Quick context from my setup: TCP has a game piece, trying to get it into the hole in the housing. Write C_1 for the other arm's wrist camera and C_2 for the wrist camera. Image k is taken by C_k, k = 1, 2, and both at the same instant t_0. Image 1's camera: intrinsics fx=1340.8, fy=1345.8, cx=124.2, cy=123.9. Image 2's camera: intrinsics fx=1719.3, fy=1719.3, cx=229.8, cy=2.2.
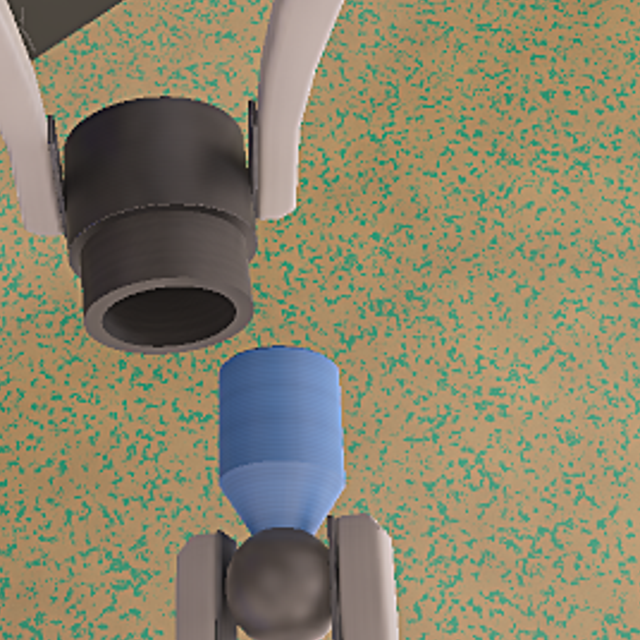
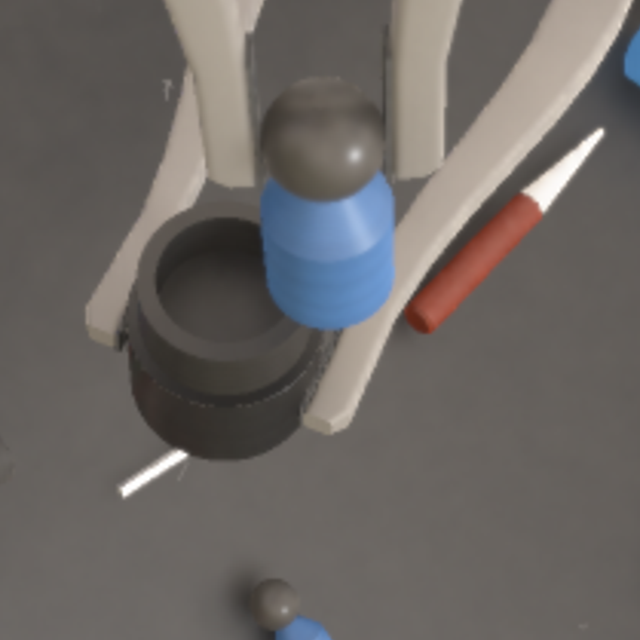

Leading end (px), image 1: x=278, y=370
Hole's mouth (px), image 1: x=169, y=317
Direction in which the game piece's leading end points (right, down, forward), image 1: [0.04, -0.81, 0.58]
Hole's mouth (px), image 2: x=225, y=278
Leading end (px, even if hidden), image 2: x=330, y=276
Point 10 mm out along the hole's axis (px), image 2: x=226, y=233
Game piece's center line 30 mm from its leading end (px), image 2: x=320, y=105
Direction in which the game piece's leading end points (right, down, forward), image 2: [0.07, 0.66, 0.75]
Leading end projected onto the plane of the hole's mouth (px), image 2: x=326, y=311
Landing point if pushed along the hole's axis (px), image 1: x=269, y=306

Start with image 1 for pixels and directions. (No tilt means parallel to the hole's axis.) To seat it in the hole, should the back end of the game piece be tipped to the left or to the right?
right

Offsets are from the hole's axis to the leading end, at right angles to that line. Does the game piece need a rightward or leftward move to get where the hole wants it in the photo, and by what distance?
Leftward, 12.0 mm

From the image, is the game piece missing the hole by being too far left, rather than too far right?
No

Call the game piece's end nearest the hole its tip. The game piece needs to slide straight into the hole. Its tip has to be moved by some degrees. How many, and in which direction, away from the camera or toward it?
2 degrees, toward the camera.

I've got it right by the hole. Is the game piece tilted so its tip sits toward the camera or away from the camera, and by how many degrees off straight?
Tip away from the camera, 2°

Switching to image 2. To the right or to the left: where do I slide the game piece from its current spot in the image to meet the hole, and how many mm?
To the left, 11.5 mm

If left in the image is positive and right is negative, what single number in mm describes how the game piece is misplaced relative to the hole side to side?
-11.5 mm
